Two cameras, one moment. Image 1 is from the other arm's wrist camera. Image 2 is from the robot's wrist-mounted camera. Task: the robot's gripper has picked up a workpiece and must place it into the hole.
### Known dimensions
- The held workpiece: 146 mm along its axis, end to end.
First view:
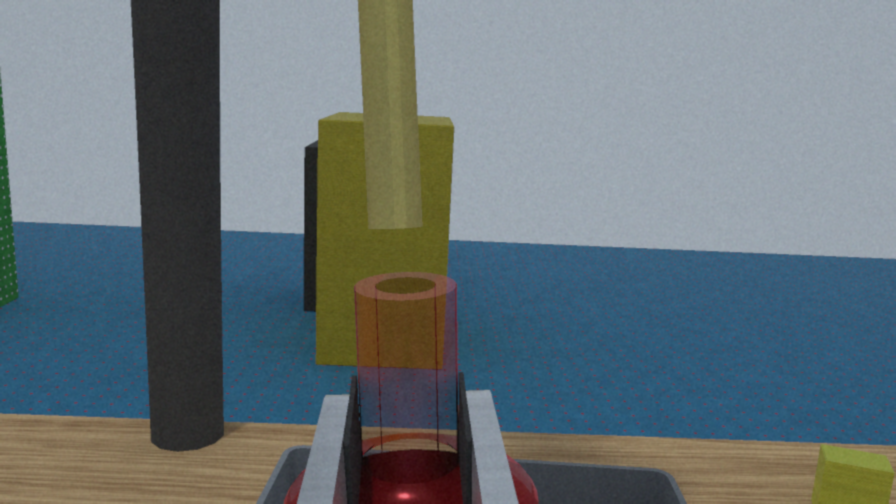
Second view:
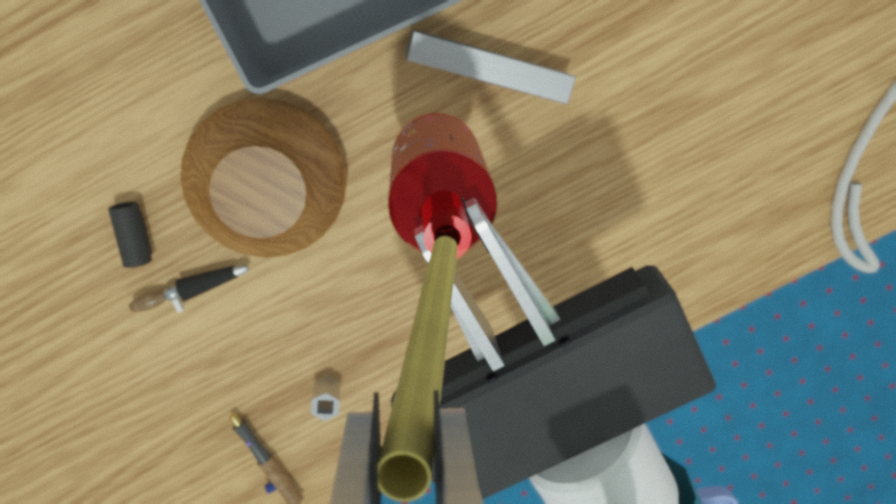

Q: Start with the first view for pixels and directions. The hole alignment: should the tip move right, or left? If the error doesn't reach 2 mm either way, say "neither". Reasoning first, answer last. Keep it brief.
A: Tip at (395, 227), hole at (405, 285)
Gap along the axis ≈ 9.6 mm
Pushed straight in, it lands at (397, 284)
Its miss has a component of 8.3 px left
Scale that way ≈ 6.13 px/mm
Offset = 8.3 / 6.13 = 1.4 mm
Answer: neither
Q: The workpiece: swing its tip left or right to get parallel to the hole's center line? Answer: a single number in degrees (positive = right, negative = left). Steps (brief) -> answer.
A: Tip at (395, 227)
30 mm back along its center line: (386, 37)
If it were straight, that would be at (389, 33)
The difference has a component of 3.0 px left
At about 6.48 px/mm, that's 3.0 / 6.48 = 0.5 mm
Its rear end leans asin(0.5 / 30) = 1° that way, so its tip points right
Answer: -1
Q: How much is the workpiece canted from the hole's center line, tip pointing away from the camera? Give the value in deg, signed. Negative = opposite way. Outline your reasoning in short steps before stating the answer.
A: If it were straight, the workpiece would be seen about 79° from end-on
It's seen about 87° from end-on
Its rear end leans 87 - 79 = 8° away from the camera, so its tip points towards the camera
Answer: -8
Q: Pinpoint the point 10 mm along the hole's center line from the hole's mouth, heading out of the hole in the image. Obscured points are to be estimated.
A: (403, 225)
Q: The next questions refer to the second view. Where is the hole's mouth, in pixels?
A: (447, 238)
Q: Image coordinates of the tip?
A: (444, 248)
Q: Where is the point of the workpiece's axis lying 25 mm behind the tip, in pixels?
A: (441, 268)
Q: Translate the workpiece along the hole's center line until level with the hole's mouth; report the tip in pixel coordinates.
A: (443, 239)
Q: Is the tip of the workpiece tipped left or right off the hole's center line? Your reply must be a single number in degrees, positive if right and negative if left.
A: 4
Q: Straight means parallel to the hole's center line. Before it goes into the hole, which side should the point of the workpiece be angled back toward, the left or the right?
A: It should be angled back toward the left.
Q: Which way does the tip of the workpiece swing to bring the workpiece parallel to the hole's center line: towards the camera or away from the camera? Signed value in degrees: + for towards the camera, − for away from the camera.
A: 8
